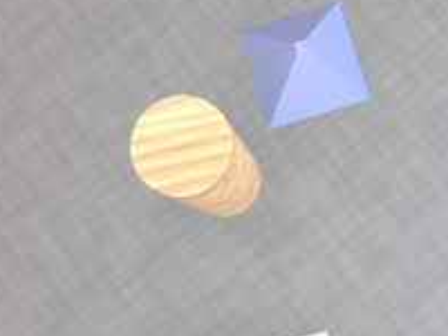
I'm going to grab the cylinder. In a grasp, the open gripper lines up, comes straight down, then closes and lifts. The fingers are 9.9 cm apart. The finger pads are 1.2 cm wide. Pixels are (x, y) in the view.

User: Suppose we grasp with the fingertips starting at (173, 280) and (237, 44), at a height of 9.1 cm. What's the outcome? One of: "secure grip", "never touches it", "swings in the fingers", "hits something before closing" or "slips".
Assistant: secure grip
